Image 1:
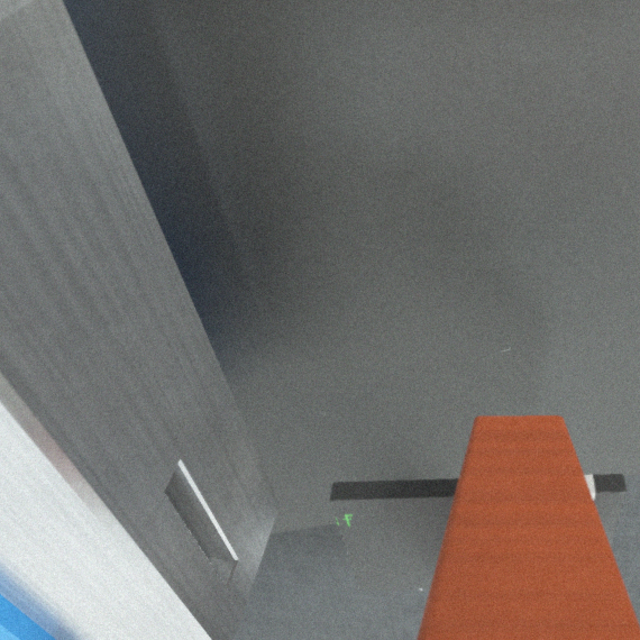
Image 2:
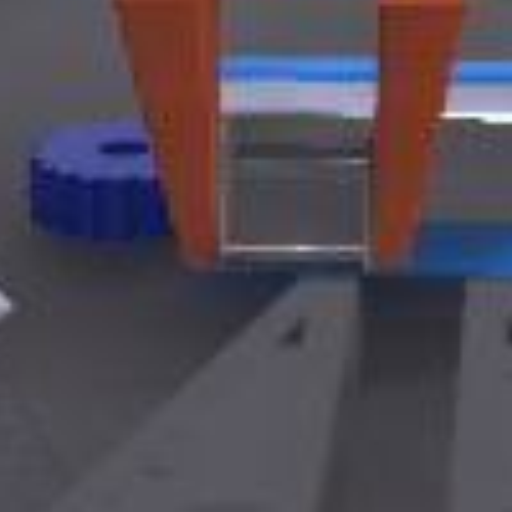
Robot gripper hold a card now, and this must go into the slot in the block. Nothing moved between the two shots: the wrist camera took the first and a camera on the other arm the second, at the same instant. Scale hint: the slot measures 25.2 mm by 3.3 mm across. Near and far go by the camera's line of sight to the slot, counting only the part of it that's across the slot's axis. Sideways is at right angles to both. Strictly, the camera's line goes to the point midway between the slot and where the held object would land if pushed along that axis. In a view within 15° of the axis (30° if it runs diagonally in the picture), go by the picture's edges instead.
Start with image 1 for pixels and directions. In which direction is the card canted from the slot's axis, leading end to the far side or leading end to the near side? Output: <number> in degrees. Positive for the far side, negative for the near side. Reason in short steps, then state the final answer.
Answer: Leading end at (346, 541)
30 mm back along its center line: (595, 533)
If it were straight, that would be at (598, 562)
The difference has a component of 1.3 px to the far side
At about 0.97 px/mm, that's 1.3 / 0.97 = 1.3 mm
Its tail end leans asin(1.3 / 30) = 2° that way, so its leading end points to the near side
Final answer: -2
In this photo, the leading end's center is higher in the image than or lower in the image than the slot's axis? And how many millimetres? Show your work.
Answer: Leading end at (346, 541), slot at (206, 529)
Gap along the axis ≈ 17.5 mm
Pushed straight in, it lands at (204, 529)
Its miss has a component of 0.3 px toward the top of the picture
Scale that way ≈ 9.25 px/mm
Offset = 0.3 / 9.25 = 0.0 mm
Final answer: 0.0 mm
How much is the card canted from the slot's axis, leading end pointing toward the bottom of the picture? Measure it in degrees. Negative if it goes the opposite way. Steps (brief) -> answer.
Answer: Leading end at (346, 541)
30 mm back along its center line: (595, 533)
If it were straight, that would be at (598, 562)
The difference has a component of 29.0 px toward the top of the picture
At about 9.3 px/mm, that's 29.0 / 9.3 = 3.1 mm
Its tail end leans asin(3.1 / 30) = 6° that way, so its leading end points toward the bottom of the picture
Final answer: 6
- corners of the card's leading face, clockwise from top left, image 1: (332, 482), (360, 574), (358, 591), (329, 500)
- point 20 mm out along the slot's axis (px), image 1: (367, 543)
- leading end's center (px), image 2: (300, 182)
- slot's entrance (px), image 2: (302, 153)
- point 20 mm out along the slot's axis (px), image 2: (298, 187)
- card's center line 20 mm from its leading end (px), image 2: (295, 232)
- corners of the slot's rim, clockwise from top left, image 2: (237, 143), (367, 146), (366, 162), (238, 159)
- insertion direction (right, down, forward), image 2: [-0.04, -0.32, 0.95]
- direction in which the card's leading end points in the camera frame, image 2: [-0.04, -0.42, 0.91]
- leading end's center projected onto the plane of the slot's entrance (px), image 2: (304, 152)
